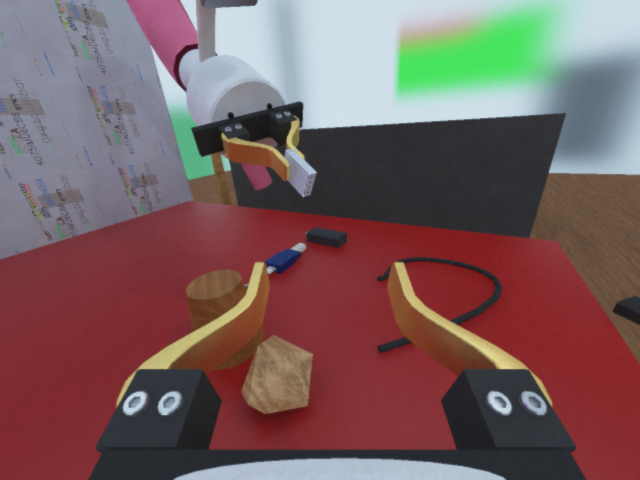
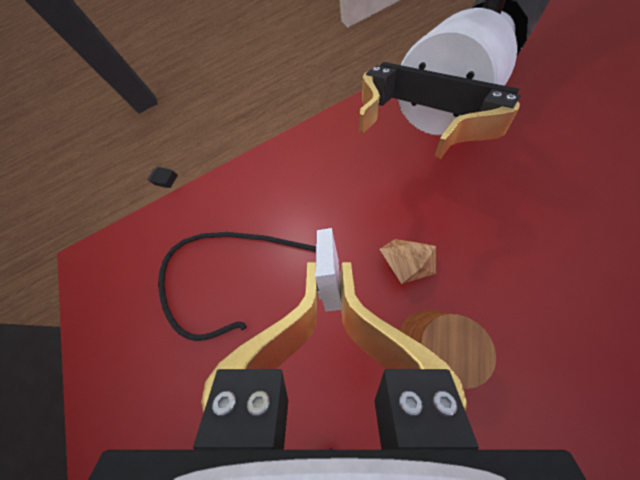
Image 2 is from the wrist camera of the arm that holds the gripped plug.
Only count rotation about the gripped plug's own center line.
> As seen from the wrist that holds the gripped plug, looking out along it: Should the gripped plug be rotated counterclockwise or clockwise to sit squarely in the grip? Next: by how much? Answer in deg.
Clockwise, 11.1 degrees
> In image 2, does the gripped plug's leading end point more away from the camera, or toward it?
Away
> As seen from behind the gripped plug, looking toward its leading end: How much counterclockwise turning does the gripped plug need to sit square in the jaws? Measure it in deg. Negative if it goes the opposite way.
-11.1
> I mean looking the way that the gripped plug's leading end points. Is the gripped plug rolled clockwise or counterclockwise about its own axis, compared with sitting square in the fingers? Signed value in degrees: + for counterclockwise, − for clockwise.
11.1
